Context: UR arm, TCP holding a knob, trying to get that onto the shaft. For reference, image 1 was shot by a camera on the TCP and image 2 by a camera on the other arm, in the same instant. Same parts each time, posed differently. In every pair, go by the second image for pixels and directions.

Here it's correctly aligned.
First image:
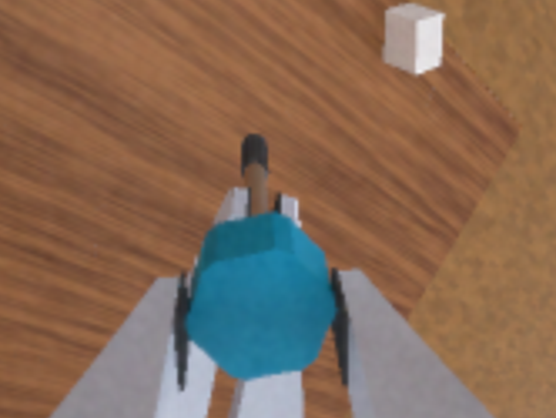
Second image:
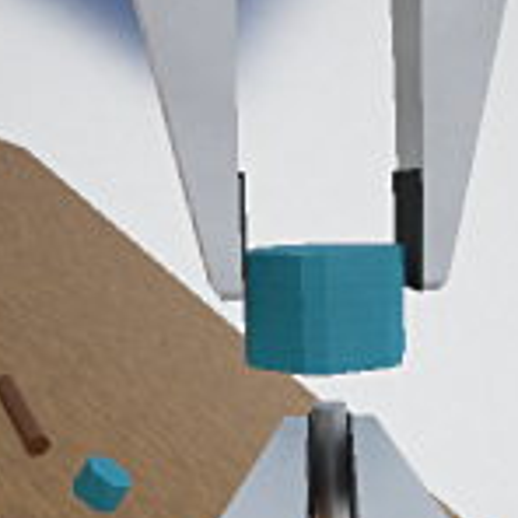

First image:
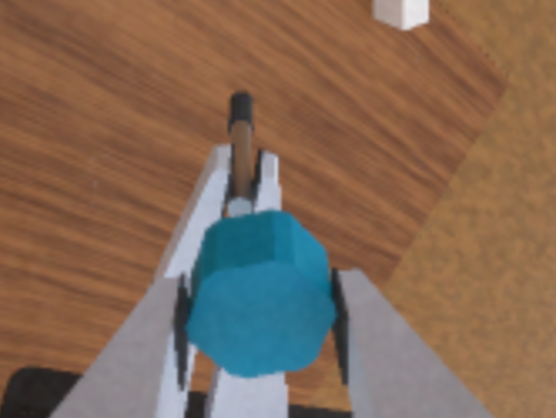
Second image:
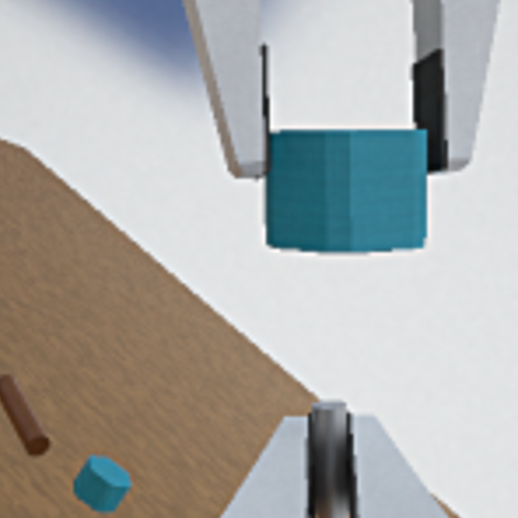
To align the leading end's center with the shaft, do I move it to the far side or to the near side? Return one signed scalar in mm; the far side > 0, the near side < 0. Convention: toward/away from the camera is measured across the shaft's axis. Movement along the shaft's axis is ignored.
-0.7
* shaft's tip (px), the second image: [329, 404]
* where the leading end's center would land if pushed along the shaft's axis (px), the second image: [352, 403]

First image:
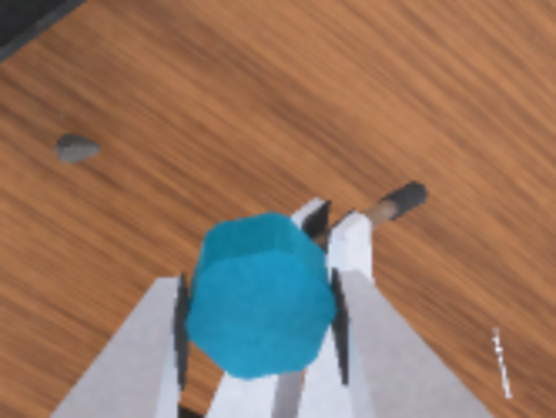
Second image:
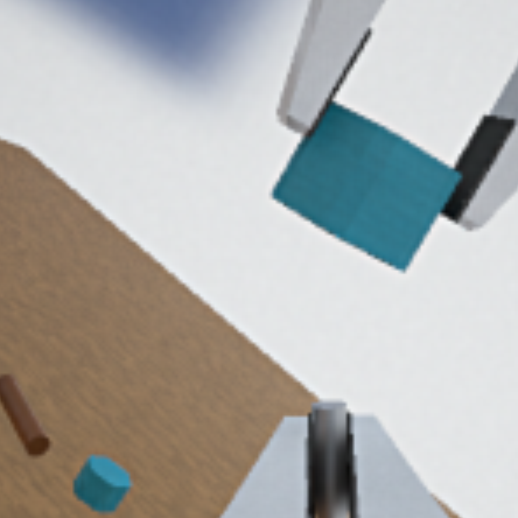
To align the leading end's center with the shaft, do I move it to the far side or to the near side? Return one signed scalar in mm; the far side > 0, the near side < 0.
-5.2
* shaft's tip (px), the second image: [329, 404]
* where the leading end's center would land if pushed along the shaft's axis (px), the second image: [344, 397]

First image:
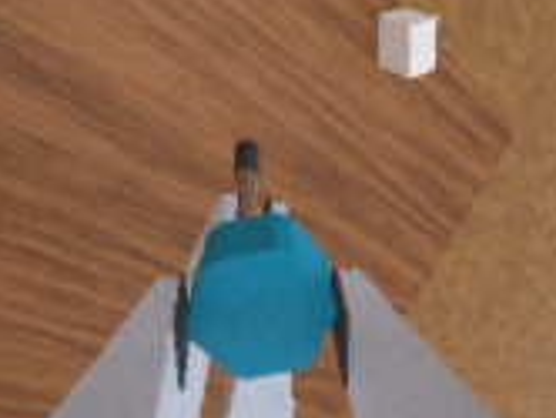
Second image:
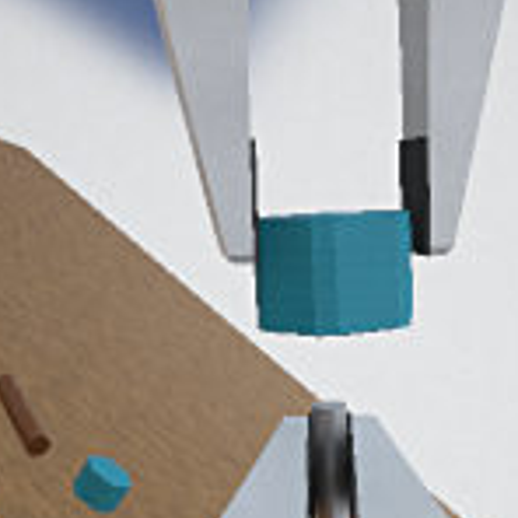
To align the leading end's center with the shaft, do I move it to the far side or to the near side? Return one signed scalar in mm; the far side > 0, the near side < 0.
-4.3
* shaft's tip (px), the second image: [329, 404]
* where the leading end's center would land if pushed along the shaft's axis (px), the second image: [339, 398]

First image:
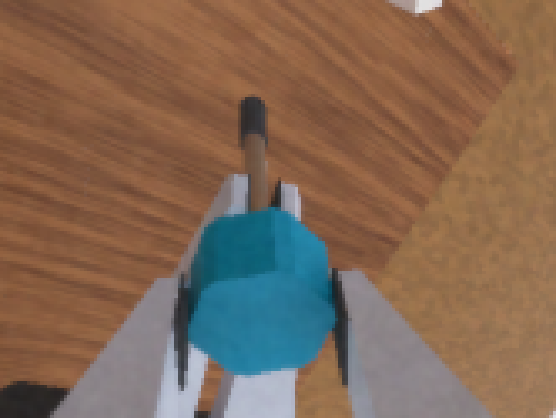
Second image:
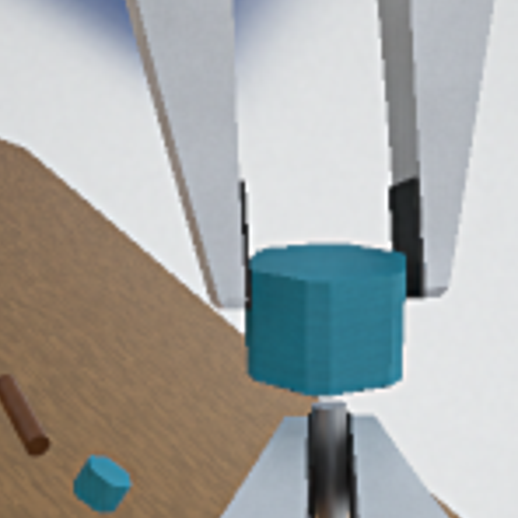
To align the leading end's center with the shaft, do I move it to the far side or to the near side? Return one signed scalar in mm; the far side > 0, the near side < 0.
-1.6
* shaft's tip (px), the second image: [329, 404]
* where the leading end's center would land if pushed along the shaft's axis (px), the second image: [327, 402]

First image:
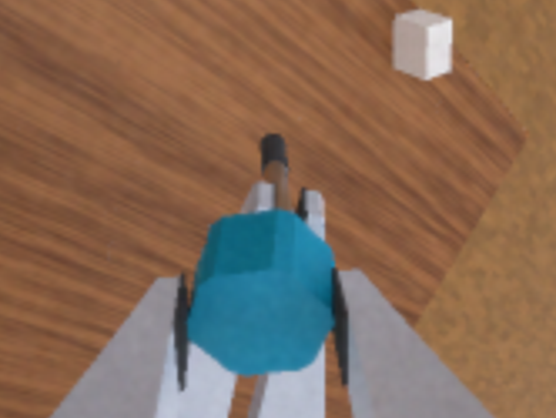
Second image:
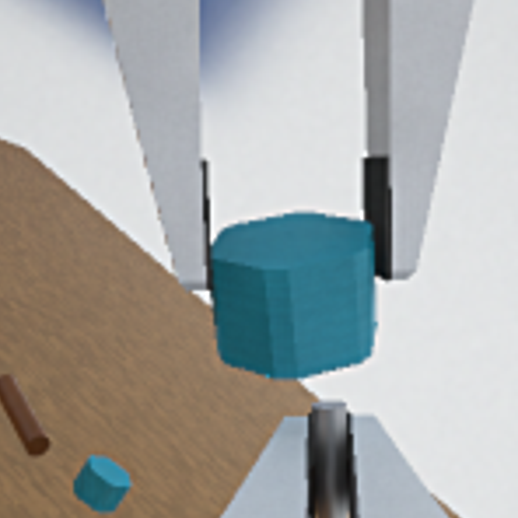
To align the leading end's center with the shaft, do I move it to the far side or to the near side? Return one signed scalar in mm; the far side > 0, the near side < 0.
-1.3
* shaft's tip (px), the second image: [329, 404]
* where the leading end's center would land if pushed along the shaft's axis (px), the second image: [301, 403]
